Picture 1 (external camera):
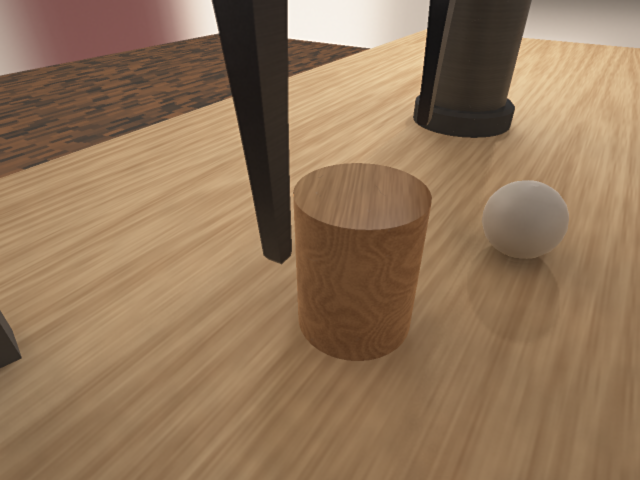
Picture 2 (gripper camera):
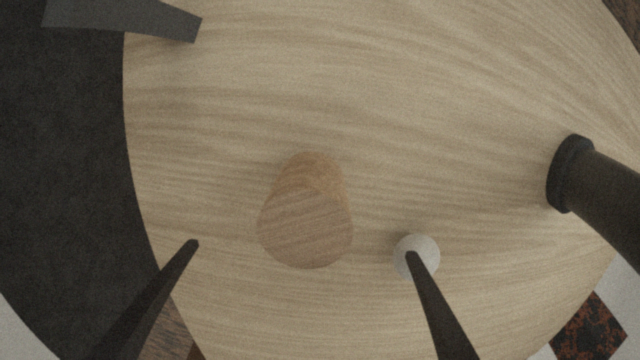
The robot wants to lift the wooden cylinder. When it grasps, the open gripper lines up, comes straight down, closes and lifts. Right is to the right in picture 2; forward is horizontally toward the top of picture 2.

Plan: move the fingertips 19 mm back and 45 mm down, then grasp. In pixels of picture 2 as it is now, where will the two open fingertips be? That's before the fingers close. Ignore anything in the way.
(231, 226) and (383, 233)

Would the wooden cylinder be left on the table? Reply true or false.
true
